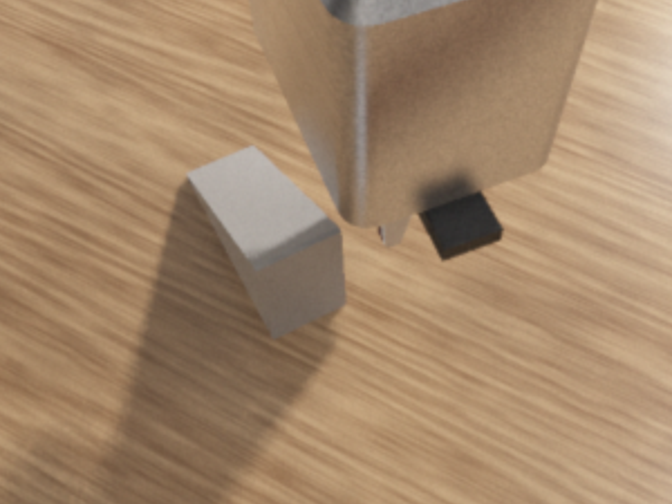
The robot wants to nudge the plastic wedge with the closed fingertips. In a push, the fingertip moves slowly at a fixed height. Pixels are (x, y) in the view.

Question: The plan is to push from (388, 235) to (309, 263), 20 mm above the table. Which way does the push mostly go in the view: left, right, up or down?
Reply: left

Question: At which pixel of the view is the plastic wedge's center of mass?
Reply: (271, 237)

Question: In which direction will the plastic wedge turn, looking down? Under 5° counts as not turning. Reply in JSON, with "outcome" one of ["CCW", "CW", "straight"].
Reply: {"outcome": "CW"}
